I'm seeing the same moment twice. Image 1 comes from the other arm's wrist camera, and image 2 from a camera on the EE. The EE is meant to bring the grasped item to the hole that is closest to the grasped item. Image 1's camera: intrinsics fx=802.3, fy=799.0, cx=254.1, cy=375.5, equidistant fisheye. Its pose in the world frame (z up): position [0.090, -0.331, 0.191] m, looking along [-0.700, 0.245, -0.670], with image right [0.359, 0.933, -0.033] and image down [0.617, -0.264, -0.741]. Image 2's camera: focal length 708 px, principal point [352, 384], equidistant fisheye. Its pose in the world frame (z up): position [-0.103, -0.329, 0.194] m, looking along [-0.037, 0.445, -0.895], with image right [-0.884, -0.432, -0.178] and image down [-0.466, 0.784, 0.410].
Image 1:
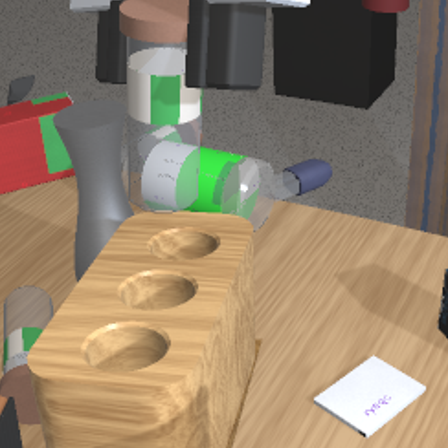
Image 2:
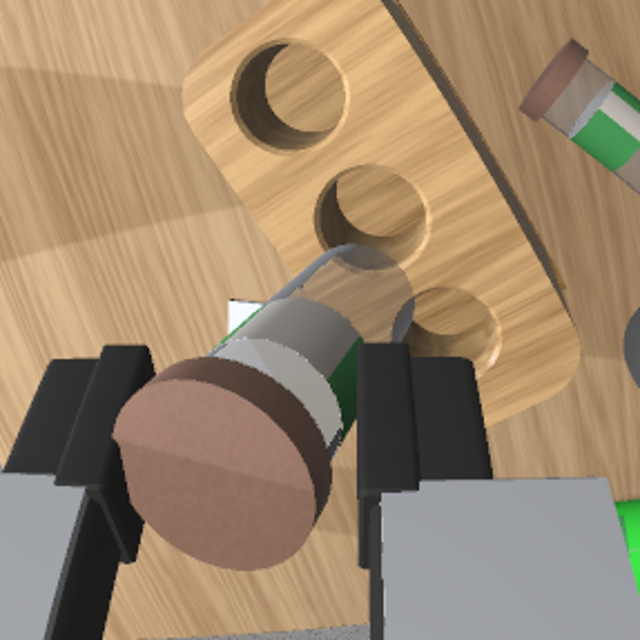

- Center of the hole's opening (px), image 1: [157, 288]
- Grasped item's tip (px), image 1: [163, 196]
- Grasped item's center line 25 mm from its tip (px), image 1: [164, 116]
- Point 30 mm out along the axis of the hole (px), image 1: [149, 194]
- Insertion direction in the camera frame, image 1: [0.01, 0.80, 0.59]
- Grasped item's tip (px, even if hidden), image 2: [359, 298]
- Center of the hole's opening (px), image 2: [372, 221]
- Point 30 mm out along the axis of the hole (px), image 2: [353, 273]
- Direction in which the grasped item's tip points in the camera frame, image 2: [0.28, -0.44, 0.85]
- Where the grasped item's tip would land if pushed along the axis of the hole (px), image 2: [375, 247]
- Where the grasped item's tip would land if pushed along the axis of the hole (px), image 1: [169, 281]
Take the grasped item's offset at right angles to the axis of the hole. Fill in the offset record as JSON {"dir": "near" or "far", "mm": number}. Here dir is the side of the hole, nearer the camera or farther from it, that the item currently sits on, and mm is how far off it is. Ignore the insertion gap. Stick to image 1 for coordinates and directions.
{"dir": "far", "mm": 3.8}
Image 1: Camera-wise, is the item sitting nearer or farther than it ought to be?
farther
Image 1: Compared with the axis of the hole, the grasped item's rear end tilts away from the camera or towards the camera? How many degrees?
Towards, 9 deg
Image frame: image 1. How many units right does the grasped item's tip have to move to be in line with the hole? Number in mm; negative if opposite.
-3.8
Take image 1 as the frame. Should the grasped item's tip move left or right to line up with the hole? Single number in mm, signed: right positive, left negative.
-3.8
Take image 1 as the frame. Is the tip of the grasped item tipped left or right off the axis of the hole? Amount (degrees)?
Left, 4 deg
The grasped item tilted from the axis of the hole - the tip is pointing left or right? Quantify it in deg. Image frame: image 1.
Left, 4 deg
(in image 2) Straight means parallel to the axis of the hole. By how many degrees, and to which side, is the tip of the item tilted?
10° to the right
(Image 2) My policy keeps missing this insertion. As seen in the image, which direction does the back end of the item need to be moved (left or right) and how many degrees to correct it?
Right, 10 degrees
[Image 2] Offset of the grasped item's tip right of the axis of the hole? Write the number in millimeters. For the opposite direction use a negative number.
2.2
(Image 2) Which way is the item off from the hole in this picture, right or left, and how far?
Right, 2.2 mm
